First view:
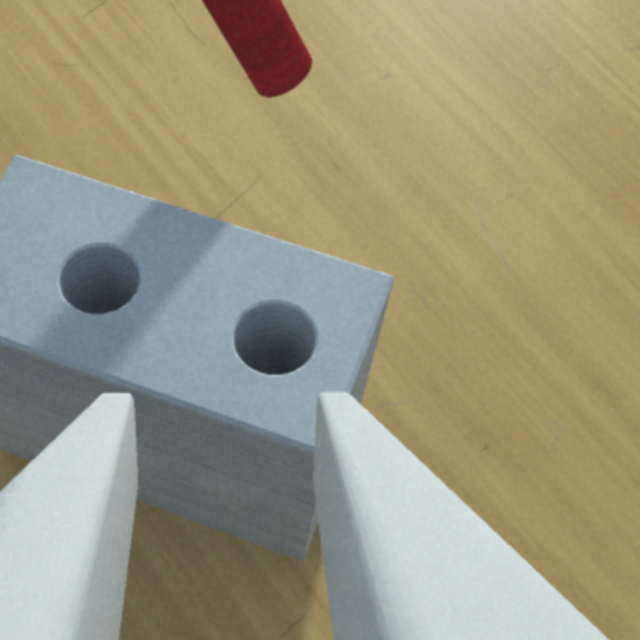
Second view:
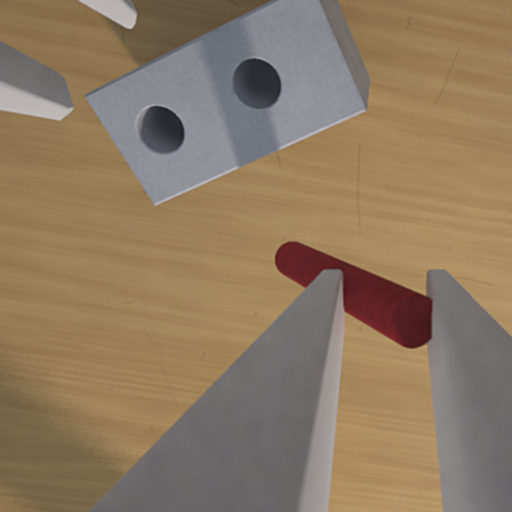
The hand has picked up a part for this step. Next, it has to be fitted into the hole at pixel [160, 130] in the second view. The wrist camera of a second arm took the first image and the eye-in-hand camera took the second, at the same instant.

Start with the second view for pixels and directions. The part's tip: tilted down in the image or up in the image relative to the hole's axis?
down

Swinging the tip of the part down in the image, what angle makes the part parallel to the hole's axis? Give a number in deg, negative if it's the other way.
-12

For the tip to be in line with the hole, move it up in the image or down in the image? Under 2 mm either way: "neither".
up

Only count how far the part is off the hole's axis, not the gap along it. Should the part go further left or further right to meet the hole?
left

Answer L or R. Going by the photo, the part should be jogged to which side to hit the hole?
L

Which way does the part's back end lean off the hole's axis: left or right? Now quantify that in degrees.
27 deg right

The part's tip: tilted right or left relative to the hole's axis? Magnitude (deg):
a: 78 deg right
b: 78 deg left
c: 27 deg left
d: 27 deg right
c
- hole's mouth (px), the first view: (274, 337)
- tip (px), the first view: (283, 73)
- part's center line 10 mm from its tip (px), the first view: (253, 21)
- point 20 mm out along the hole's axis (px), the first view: (280, 254)
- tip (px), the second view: (292, 259)
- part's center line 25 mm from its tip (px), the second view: (327, 276)
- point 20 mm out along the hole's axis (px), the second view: (130, 151)
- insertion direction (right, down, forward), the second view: [0.00, -0.48, 0.88]
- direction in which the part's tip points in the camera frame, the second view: [-0.45, -0.23, 0.86]
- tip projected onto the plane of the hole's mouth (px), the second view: (293, 255)
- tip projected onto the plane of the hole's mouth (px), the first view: (282, 85)

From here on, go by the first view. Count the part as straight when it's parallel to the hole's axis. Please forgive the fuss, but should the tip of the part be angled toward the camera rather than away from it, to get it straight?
No
